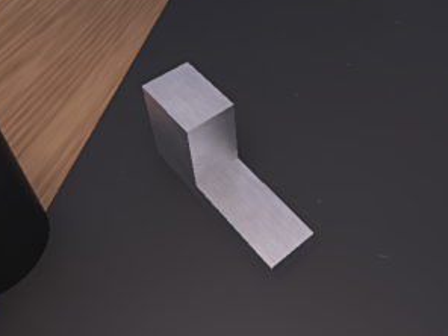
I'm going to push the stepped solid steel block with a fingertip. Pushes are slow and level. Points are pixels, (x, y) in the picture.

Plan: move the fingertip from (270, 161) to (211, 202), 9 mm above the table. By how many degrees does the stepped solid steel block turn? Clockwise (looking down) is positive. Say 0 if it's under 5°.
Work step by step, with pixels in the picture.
In the picture, it goes mostly left.
The center of mass is at (206, 149). Projected to the push's height, it's at (209, 166).
The push's line passes below the center of mass.
Pushing left, below the center of mass, turns it clockwise.
Answer: 40
